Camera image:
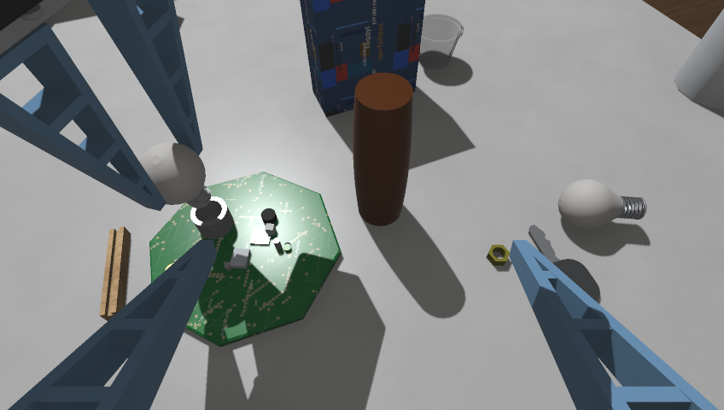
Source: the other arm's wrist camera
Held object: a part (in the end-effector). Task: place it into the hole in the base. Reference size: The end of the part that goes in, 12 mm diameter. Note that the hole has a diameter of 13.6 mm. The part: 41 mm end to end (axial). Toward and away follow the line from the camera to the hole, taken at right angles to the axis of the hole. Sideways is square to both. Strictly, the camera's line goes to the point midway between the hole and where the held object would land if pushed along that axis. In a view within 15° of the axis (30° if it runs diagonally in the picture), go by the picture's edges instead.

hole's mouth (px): [208, 210]
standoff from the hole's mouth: 12.5 mm
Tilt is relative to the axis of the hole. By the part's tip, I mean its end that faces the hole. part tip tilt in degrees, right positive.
10
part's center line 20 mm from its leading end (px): [180, 181]
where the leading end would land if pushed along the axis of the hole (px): [208, 211]
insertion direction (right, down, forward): [0.01, 0.58, 0.82]
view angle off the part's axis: 33°
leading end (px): [199, 197]
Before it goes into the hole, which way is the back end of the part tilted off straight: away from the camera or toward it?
The back end is tilted 11° toward the camera.
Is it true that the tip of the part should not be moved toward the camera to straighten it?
No
